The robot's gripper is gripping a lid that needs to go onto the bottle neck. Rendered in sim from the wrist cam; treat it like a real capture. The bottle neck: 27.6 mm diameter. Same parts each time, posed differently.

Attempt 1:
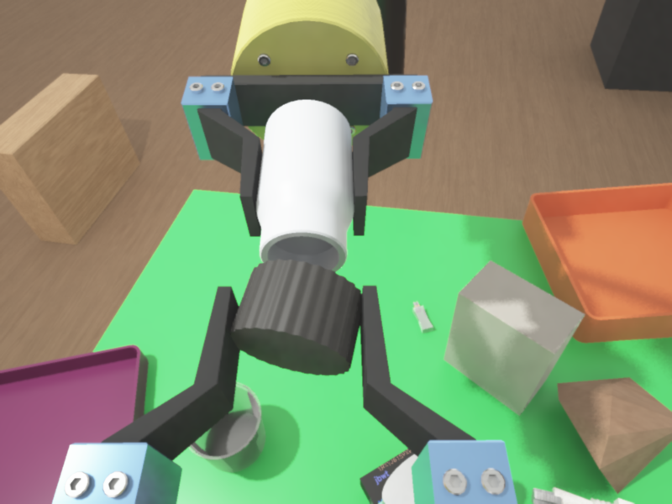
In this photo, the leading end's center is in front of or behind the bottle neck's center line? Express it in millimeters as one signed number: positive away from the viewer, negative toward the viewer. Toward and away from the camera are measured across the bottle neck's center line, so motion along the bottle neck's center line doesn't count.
1.5
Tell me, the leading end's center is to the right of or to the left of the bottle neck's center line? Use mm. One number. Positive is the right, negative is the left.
1.7
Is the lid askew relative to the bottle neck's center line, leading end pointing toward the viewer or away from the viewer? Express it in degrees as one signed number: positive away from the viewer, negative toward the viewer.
-5.7

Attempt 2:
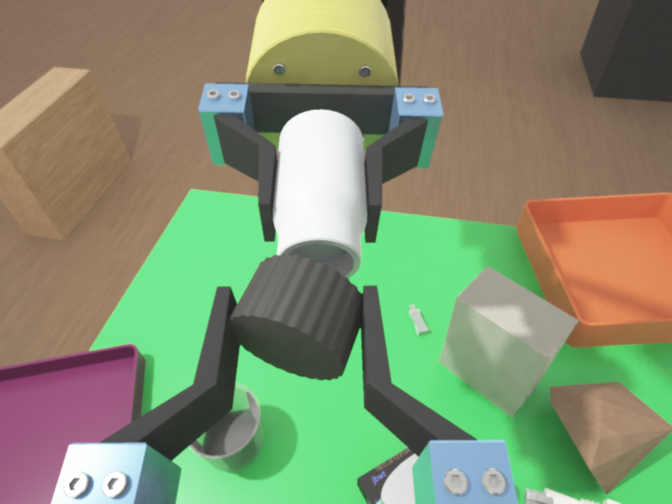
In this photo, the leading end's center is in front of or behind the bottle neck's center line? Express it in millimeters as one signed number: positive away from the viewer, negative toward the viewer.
-2.9
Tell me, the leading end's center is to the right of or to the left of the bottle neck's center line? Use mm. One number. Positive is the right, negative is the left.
-2.3

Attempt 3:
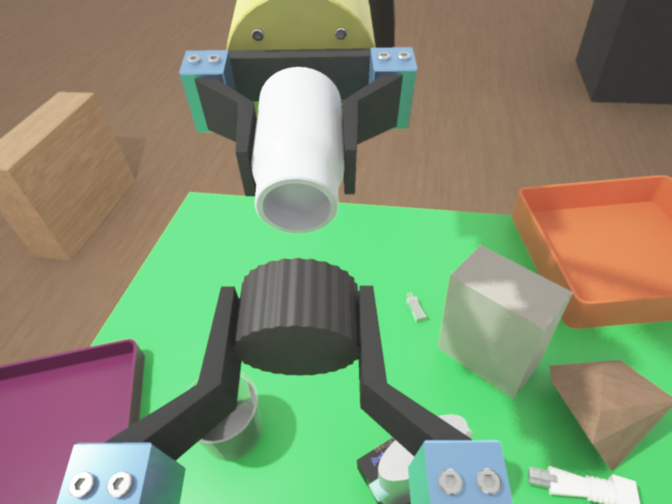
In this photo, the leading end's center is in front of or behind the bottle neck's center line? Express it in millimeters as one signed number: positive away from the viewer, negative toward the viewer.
6.3
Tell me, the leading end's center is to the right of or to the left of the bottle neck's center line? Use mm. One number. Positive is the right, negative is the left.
1.9
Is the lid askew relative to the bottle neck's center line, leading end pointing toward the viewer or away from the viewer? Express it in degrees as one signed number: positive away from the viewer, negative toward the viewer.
-2.4

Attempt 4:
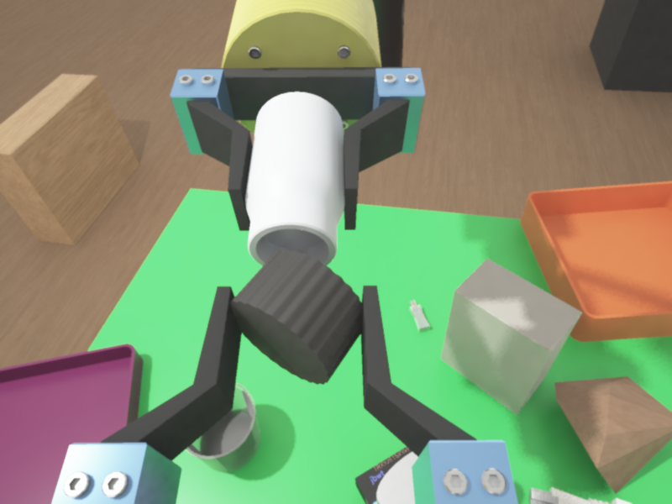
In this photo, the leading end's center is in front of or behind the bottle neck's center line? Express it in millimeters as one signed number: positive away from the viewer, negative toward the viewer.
4.7
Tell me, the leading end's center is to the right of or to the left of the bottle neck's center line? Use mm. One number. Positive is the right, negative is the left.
8.2

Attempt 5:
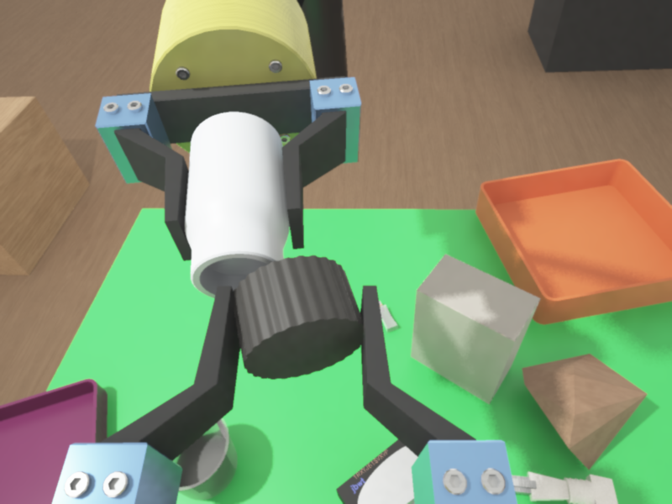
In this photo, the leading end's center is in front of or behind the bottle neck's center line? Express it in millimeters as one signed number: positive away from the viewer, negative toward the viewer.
3.0
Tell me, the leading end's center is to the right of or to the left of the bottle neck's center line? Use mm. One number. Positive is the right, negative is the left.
15.2
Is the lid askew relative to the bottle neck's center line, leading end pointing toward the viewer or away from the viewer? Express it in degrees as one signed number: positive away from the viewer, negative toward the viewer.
1.1

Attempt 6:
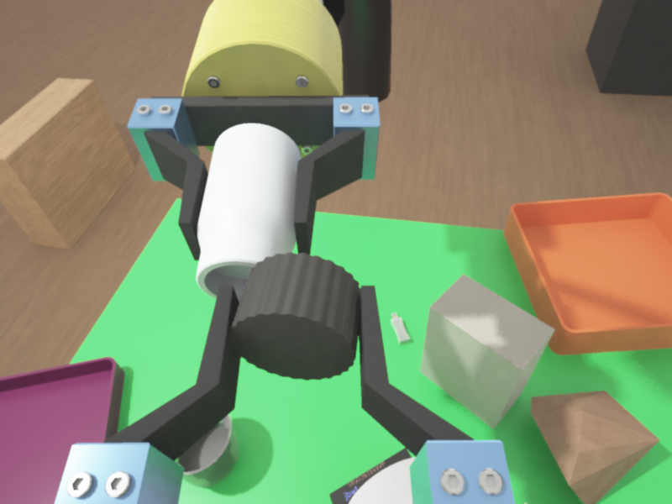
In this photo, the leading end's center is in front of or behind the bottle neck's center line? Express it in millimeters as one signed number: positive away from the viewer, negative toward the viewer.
-4.7
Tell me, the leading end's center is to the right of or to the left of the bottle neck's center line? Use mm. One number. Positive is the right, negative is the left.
19.7
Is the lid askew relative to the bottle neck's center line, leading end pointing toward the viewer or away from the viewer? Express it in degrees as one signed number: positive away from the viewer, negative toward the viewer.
5.1

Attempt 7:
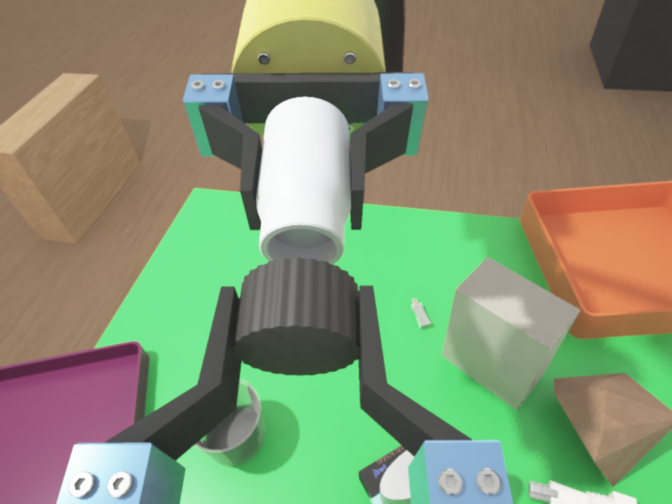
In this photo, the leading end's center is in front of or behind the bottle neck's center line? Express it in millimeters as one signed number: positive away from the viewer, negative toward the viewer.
0.0
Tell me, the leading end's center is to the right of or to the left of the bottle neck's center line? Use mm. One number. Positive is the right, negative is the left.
0.0
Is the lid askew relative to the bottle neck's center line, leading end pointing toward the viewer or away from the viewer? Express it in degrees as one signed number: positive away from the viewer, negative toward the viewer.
0.0

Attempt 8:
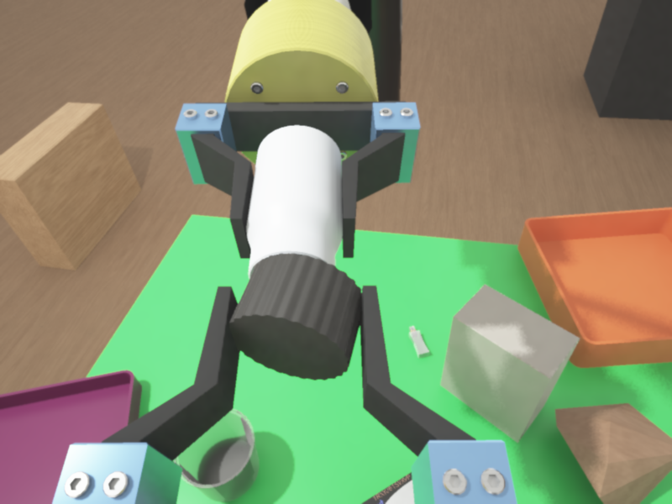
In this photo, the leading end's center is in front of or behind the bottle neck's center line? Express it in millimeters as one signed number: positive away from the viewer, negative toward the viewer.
-2.8
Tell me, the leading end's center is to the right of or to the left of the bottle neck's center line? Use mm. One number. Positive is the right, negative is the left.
5.3
